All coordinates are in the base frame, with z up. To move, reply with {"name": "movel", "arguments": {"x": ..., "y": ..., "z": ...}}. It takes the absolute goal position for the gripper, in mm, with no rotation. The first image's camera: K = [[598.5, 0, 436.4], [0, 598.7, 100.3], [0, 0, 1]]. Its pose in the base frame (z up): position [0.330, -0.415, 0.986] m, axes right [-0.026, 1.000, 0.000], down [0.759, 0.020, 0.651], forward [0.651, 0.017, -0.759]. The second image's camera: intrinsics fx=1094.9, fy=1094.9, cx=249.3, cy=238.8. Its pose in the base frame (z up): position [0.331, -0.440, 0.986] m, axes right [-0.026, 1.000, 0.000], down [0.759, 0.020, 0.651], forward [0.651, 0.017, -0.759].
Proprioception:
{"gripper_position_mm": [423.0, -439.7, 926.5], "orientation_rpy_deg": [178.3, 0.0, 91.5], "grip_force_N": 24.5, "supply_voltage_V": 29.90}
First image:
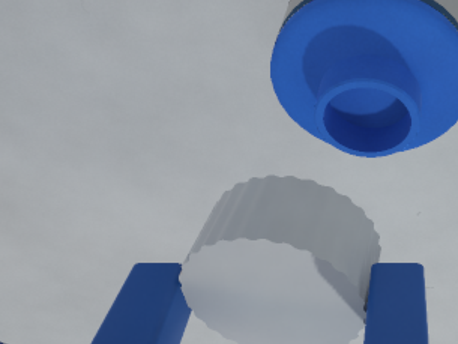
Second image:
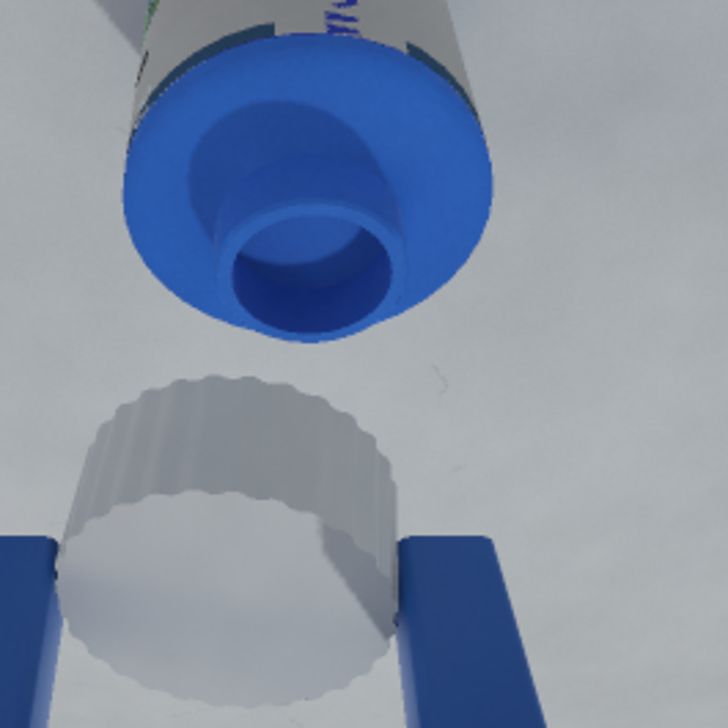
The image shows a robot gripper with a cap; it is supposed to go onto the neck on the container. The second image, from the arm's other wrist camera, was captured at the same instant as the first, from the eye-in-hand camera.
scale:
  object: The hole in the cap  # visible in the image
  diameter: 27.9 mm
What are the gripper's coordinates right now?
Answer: [423.0, -439.7, 926.5]

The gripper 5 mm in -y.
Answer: {"name": "movel", "arguments": {"x": 423.0, "y": -444.7, "z": 926.5}}
